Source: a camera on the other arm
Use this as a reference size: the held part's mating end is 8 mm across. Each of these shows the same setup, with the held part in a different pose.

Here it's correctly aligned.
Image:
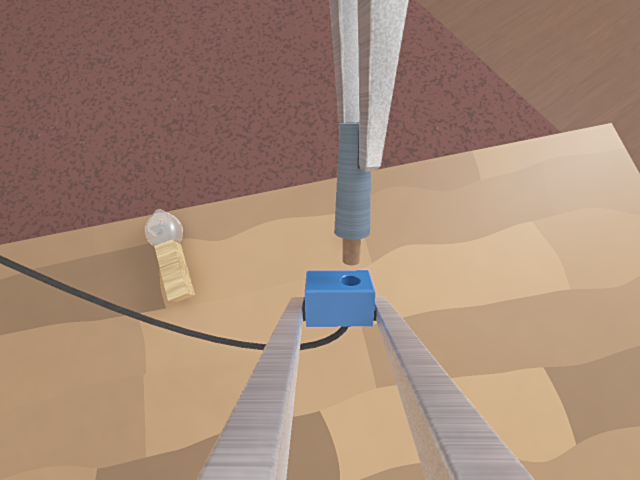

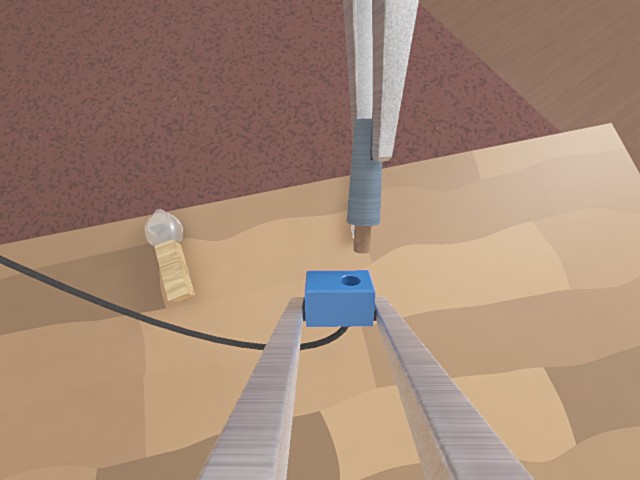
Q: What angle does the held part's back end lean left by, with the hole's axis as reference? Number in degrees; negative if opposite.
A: -0.5
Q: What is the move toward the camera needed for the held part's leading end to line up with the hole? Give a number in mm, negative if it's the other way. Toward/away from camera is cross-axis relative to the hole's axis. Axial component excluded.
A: 9.1
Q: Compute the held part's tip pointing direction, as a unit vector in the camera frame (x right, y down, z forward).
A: [-0.01, 0.95, 0.31]

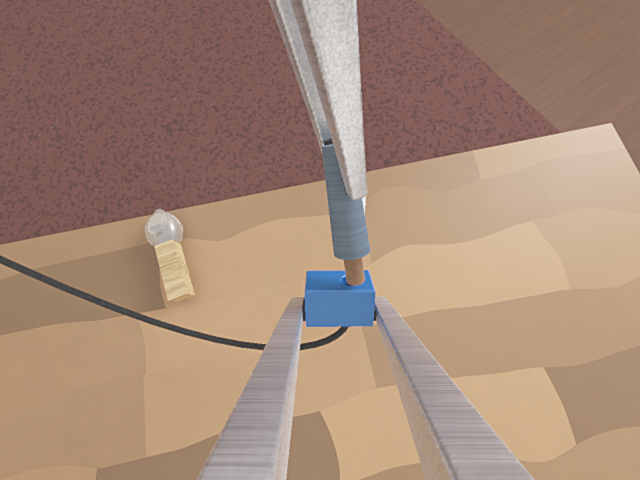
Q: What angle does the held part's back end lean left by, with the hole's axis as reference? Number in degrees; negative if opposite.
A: 8.7
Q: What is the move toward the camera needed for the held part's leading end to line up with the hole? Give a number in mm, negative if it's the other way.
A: -6.7
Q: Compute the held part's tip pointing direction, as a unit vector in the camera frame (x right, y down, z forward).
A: [0.17, 0.92, 0.36]

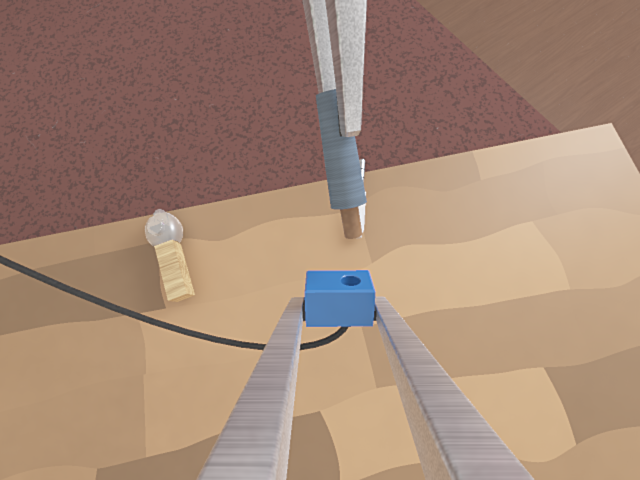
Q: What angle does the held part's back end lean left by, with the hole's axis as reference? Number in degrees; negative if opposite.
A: 10.5
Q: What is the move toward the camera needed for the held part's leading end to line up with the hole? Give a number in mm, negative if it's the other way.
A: 1.7
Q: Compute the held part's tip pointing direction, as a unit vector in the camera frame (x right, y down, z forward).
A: [0.19, 0.93, 0.31]

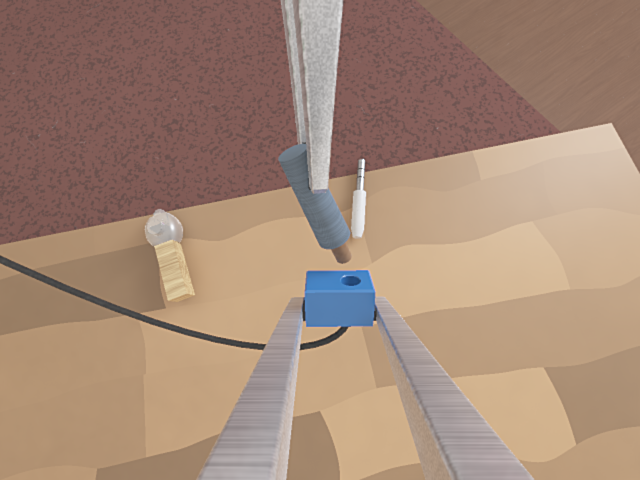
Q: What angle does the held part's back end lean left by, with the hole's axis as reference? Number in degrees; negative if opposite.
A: 19.7
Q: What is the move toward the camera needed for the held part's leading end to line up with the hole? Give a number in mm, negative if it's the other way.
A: 9.0
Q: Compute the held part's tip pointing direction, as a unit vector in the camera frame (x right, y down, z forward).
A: [0.39, 0.70, 0.60]

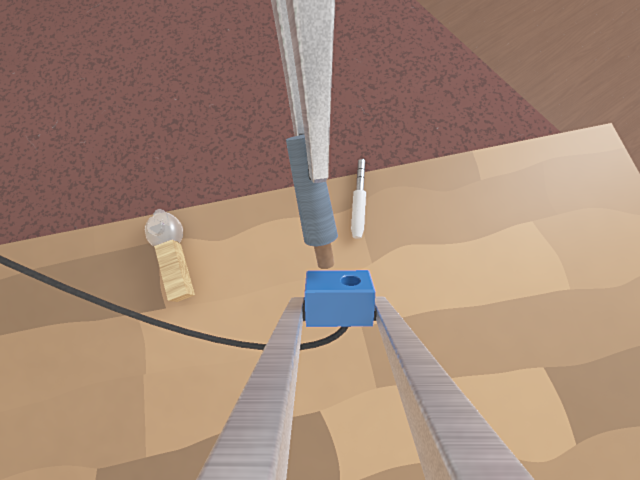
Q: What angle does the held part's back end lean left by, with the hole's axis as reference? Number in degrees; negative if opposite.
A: 9.2
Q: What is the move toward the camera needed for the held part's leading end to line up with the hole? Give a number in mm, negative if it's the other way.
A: 2.8
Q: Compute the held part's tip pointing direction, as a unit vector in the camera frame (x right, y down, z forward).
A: [0.18, 0.88, 0.44]

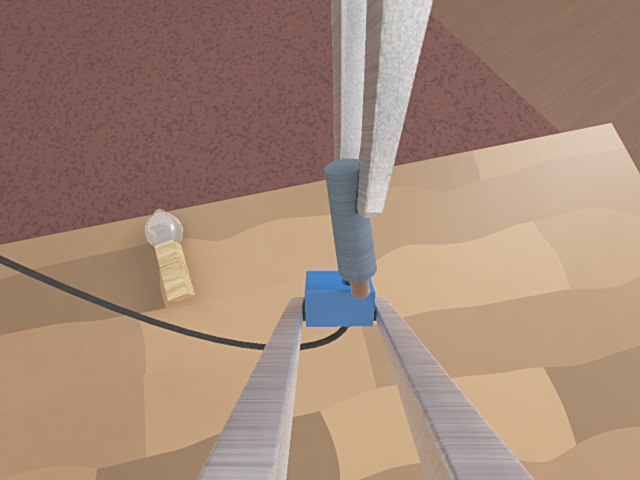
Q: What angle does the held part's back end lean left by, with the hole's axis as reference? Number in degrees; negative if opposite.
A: 7.5
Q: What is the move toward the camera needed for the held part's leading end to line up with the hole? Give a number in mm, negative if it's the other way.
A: -10.9
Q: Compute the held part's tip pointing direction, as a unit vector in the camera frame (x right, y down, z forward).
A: [0.19, 0.77, 0.61]

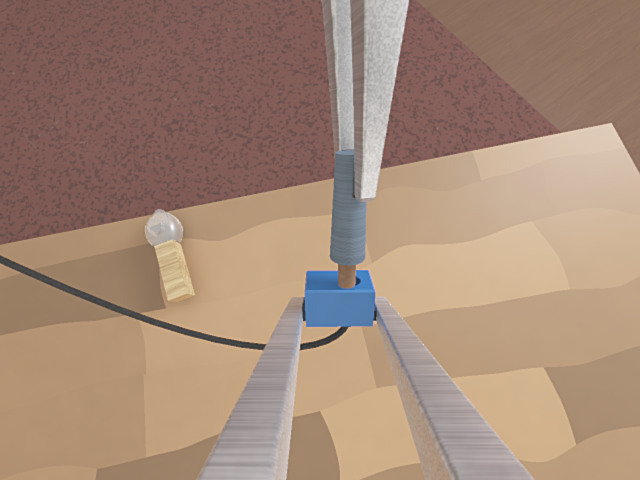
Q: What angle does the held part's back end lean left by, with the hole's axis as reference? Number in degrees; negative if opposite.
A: -0.4
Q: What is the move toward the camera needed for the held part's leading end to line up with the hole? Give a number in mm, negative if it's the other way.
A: -3.7
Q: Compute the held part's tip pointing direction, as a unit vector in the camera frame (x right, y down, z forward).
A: [0.02, 0.90, 0.43]
